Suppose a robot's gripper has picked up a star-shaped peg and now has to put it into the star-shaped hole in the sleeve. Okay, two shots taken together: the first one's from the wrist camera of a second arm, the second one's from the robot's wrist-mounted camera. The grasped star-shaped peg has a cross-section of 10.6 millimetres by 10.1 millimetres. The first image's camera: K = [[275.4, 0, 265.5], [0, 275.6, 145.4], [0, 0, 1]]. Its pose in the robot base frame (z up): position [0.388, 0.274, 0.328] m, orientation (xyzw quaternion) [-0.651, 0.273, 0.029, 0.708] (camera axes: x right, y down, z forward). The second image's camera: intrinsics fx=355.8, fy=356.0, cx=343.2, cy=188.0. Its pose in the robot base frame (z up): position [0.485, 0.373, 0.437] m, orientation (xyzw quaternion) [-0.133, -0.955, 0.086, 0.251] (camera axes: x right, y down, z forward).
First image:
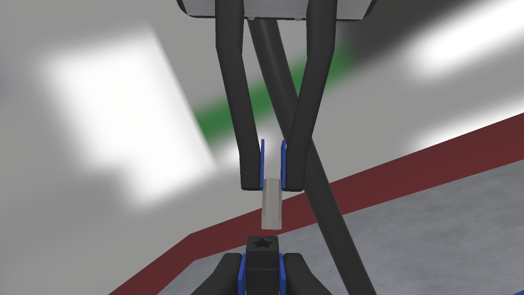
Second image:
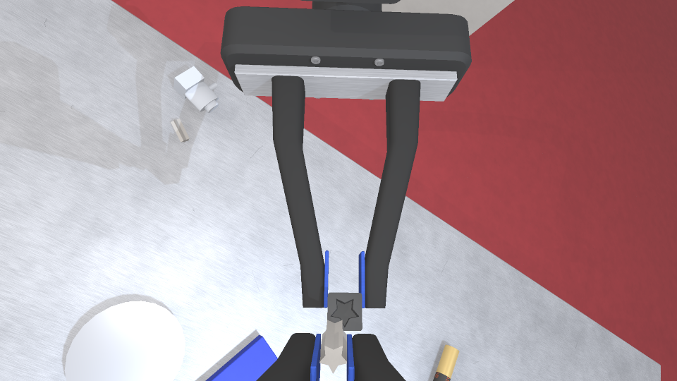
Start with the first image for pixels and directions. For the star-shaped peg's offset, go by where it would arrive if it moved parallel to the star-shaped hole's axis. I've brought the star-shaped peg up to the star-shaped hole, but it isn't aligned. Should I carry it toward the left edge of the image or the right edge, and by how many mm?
The left edge, 4 mm

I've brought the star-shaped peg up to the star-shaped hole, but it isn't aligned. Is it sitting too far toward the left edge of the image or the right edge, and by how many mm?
The right edge, 4 mm

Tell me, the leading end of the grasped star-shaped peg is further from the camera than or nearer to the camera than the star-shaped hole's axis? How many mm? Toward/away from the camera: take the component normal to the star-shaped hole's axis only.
8 mm further

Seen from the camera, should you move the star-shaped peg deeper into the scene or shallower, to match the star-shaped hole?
Shallower

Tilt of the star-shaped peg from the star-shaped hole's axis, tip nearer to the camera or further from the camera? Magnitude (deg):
20° nearer

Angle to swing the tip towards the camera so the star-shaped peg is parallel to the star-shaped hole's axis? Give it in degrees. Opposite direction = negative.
-20
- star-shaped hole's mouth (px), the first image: (262, 243)
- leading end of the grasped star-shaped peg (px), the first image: (271, 229)
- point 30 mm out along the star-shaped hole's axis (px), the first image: (262, 183)
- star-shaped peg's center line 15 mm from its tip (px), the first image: (272, 200)
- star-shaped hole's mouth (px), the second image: (344, 311)
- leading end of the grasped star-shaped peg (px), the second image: (334, 330)
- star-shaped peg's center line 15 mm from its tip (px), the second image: (334, 345)
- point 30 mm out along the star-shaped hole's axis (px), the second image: (348, 308)
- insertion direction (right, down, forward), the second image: [-0.04, 0.36, 0.93]
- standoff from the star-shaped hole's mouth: 4 mm
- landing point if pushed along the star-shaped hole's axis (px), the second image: (334, 330)
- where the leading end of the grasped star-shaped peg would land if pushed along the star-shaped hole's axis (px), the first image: (271, 236)

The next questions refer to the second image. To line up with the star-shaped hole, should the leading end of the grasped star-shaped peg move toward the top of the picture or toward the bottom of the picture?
up
